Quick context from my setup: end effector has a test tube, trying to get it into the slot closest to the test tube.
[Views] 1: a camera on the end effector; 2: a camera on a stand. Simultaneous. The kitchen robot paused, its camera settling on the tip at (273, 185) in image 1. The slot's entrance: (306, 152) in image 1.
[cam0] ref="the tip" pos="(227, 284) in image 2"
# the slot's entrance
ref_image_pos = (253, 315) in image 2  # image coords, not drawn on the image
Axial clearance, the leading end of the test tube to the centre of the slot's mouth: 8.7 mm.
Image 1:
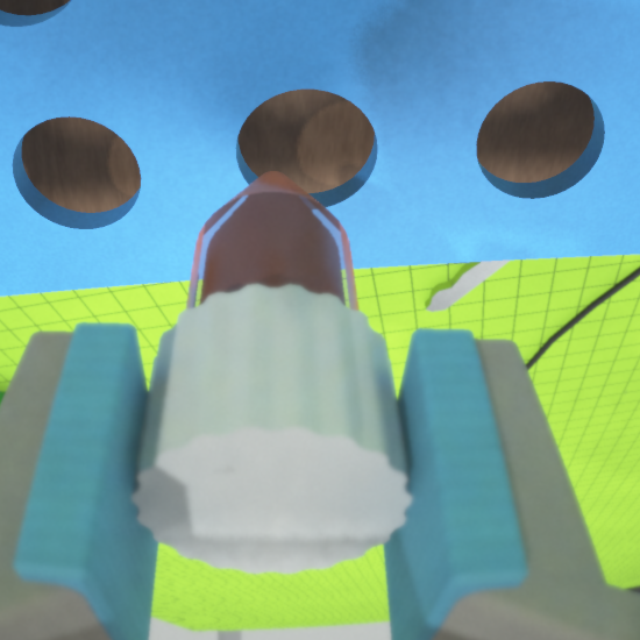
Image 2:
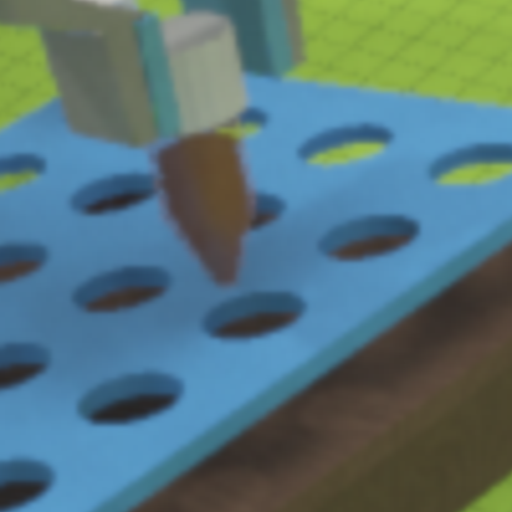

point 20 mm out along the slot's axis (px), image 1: (310, 238)
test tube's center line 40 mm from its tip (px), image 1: (272, 427)
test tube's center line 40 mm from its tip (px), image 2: (180, 81)
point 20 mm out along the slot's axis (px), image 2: (233, 218)
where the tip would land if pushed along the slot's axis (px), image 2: (235, 325)
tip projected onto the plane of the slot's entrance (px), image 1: (274, 152)

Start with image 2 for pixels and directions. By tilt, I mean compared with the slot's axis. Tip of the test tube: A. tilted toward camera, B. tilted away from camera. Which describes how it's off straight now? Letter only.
A

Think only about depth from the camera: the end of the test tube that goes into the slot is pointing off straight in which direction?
Toward the camera

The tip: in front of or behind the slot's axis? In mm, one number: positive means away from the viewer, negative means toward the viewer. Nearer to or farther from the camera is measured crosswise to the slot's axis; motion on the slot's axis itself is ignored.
-3

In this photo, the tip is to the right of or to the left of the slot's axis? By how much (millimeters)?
left, 4 mm

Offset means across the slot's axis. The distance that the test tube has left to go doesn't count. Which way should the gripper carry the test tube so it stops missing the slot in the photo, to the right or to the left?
It should carry it to the right.

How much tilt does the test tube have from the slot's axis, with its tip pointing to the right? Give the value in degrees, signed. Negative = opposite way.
0.9

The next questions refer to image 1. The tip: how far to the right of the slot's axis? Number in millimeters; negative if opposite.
-5

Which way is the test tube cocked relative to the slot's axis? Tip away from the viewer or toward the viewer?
away

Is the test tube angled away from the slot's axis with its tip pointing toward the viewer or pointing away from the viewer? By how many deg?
away, 2.3°
